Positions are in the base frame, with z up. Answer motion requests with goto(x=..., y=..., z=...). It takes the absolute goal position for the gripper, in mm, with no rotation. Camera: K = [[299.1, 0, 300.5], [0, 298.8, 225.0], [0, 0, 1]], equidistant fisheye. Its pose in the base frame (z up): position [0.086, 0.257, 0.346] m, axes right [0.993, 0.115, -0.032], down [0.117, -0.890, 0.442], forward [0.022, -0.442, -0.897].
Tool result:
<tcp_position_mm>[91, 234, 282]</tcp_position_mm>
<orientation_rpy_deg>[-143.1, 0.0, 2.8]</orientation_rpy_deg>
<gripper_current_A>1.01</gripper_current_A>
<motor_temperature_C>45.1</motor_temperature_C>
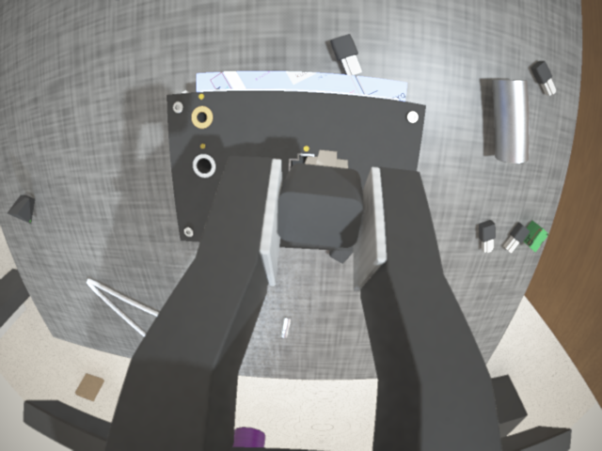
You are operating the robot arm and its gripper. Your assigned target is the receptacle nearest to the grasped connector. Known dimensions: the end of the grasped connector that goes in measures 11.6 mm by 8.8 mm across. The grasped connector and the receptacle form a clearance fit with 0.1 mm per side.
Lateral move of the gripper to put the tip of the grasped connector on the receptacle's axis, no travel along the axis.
goto(x=85, y=225, z=282)
